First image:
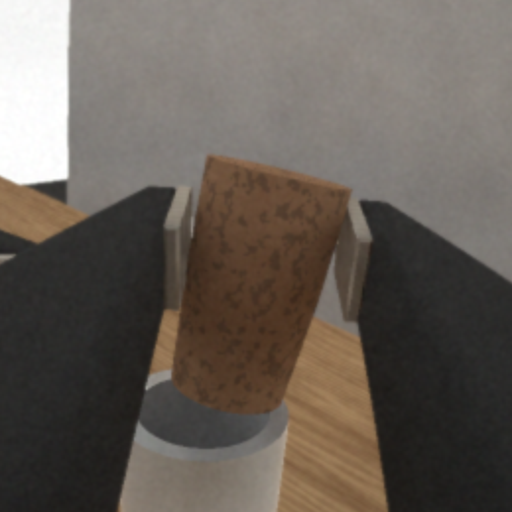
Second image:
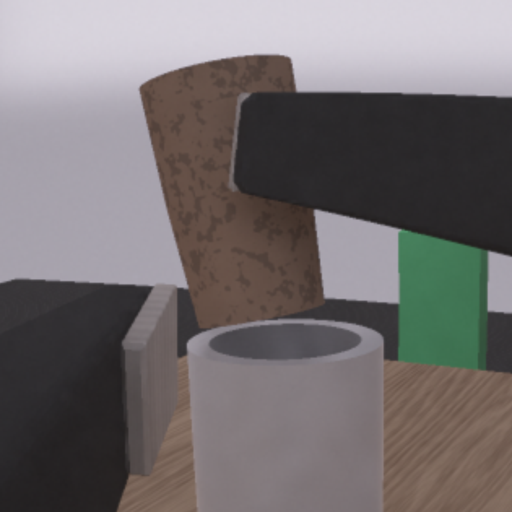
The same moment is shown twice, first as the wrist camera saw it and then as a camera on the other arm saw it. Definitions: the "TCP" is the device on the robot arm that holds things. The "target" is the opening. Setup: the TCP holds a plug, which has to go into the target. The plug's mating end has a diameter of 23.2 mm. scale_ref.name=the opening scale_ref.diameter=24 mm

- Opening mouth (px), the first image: [202, 408]
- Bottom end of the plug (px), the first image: [226, 386]
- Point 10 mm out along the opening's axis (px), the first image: [204, 360]
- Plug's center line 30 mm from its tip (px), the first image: [267, 224]
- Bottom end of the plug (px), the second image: [262, 314]
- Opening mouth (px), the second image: [285, 340]
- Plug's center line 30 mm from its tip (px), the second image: [225, 130]
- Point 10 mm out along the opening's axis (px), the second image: [283, 277]
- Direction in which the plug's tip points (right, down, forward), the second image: [0.19, 0.97, 0.17]
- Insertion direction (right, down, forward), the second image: [0.03, 0.96, 0.29]
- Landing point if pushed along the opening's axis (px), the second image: [262, 336]
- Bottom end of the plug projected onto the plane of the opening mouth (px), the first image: [225, 403]
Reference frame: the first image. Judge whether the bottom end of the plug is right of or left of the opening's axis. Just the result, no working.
Right
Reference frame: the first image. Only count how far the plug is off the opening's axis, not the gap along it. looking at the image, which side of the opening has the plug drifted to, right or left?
right
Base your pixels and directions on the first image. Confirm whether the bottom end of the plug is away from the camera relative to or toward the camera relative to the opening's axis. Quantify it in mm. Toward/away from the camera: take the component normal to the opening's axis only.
Away, 2.3 mm
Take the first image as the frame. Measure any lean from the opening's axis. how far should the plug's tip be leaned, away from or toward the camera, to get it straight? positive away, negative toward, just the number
+6°
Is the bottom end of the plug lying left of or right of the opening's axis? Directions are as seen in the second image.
Left
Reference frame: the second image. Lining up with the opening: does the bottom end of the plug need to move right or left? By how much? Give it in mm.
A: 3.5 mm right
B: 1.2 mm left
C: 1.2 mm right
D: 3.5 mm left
A
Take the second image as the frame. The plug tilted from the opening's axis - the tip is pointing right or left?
Right
